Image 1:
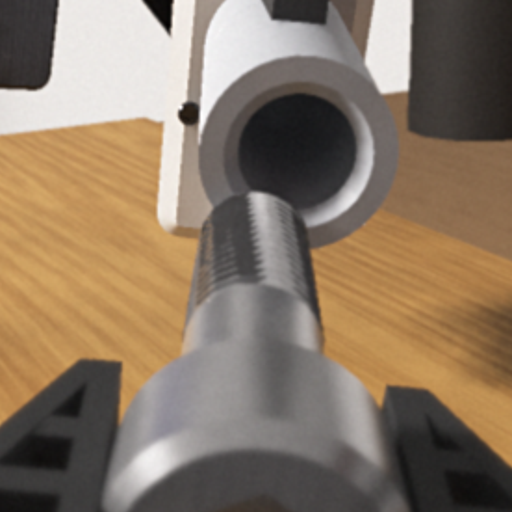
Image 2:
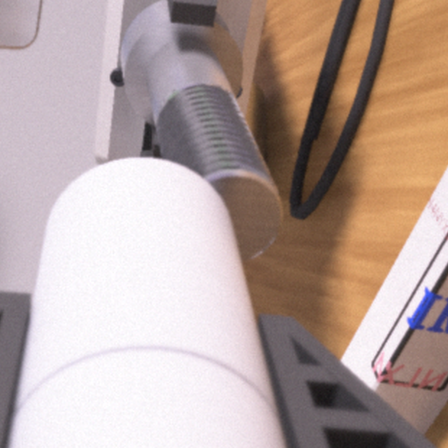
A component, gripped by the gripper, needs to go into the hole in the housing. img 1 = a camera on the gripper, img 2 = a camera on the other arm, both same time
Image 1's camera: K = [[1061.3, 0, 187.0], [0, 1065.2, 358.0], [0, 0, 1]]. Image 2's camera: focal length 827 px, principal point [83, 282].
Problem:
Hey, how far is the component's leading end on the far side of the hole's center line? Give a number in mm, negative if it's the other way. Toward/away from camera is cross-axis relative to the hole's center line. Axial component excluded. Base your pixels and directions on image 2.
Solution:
-1.4

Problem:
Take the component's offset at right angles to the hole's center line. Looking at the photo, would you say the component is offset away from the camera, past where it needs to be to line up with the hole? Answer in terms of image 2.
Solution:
No

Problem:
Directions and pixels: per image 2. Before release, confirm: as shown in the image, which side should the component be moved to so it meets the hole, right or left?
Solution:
Left

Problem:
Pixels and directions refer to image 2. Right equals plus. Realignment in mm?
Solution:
-13.5 mm

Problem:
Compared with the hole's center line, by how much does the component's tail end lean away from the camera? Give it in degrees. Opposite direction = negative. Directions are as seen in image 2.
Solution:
-3

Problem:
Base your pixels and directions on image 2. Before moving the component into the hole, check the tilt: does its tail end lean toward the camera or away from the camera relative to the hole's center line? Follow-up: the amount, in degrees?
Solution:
toward, 3°

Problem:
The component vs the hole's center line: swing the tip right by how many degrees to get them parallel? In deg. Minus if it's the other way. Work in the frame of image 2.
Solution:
-3

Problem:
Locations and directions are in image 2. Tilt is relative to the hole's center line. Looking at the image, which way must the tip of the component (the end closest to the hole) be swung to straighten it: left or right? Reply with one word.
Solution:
left
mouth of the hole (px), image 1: [298, 157]
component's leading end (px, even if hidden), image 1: [253, 243]
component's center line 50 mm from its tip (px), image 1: [253, 404]
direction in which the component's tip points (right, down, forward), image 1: [0.06, -0.41, 0.91]
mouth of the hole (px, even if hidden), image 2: [138, 245]
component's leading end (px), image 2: [230, 221]
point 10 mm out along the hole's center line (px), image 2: [138, 215]
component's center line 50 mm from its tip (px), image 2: [190, 97]
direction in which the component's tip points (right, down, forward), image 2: [0.01, 0.55, -0.84]
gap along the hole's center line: 1.0 mm
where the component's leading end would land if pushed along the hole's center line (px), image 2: [231, 224]
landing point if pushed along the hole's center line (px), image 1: [253, 241]

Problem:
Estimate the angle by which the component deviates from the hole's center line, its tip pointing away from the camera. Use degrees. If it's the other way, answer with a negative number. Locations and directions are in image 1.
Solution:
3

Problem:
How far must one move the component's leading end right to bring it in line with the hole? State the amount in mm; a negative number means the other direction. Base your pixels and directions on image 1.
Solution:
7.7

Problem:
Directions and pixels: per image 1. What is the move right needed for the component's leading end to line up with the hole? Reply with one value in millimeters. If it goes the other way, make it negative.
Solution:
7.7
